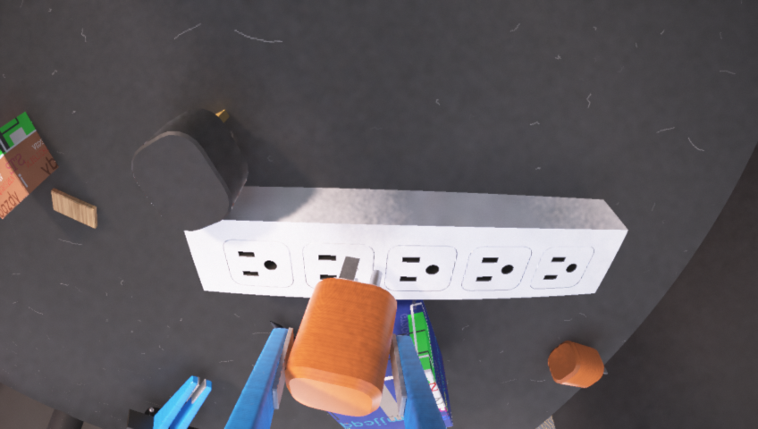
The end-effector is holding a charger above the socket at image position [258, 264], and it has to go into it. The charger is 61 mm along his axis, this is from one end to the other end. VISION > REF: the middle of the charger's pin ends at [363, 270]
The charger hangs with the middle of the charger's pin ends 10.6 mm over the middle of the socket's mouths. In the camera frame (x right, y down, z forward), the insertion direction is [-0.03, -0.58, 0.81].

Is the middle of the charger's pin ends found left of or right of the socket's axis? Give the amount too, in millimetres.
right, 48 mm
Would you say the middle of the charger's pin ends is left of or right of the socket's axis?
right
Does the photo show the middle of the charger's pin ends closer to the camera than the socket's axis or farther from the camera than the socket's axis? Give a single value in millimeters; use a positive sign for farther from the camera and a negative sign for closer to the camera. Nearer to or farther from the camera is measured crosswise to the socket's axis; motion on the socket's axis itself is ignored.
-19
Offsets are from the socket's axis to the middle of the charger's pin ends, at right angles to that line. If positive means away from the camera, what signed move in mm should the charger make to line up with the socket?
+19 mm
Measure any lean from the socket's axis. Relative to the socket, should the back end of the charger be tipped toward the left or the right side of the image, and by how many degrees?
Toward the right side, 10 degrees
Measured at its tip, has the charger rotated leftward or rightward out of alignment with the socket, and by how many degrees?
Rightward, 10°
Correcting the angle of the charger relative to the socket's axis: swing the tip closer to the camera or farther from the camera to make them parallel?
farther
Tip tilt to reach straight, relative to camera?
5° away from the camera.
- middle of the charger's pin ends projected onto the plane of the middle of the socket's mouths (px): [363, 253]
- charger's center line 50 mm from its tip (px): [337, 371]
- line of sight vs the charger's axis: 48°
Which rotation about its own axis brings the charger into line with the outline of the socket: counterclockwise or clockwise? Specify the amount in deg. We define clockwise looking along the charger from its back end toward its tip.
counterclockwise, 3°
